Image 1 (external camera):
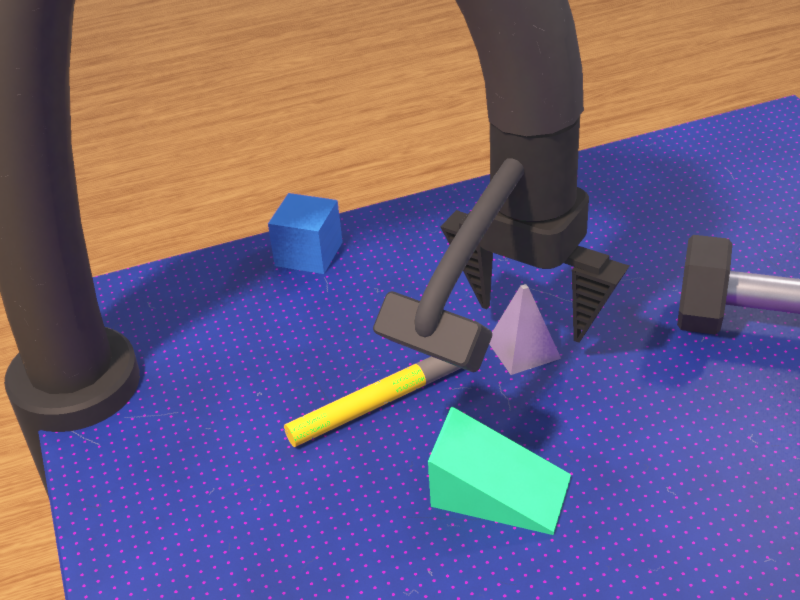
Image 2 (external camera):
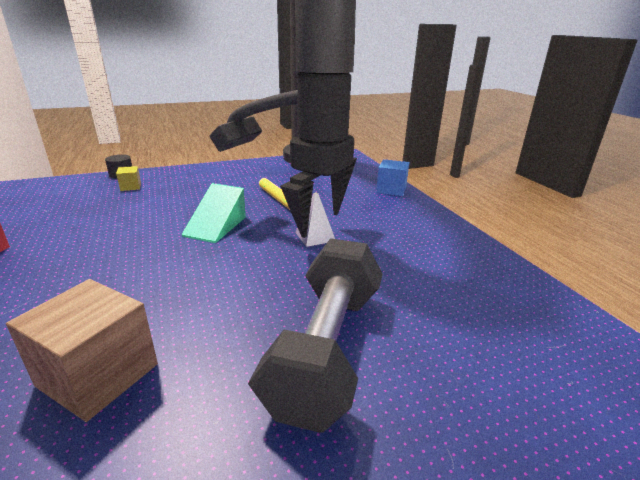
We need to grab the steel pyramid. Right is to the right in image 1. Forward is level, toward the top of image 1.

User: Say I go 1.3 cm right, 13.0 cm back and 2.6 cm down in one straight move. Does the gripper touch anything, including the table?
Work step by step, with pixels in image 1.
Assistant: Path of the gripper's tip: (530, 323) to (569, 490)
Height above the table: 1.9 cm to -0.7 cm
After 9.9 cm, a finger hits the table at (506, 424).
Answer: Yes
